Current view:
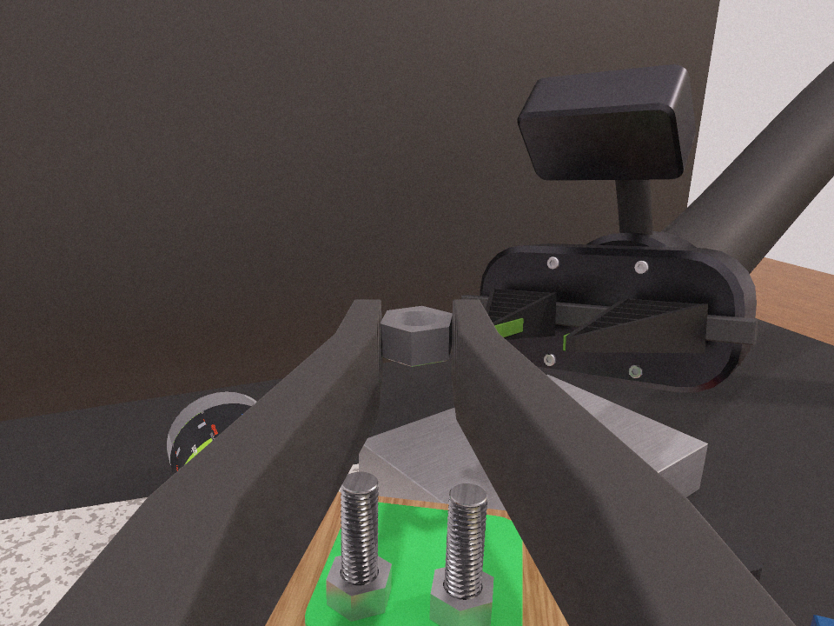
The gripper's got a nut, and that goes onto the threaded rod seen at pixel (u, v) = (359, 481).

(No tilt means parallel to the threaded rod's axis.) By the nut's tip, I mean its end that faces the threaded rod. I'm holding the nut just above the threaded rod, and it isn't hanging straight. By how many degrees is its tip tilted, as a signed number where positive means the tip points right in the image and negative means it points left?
2°
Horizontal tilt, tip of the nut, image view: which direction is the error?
Right
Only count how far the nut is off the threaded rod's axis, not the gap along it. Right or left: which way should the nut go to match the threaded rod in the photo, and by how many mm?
Left, 14 mm
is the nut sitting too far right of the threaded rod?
yes
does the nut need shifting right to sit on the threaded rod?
no
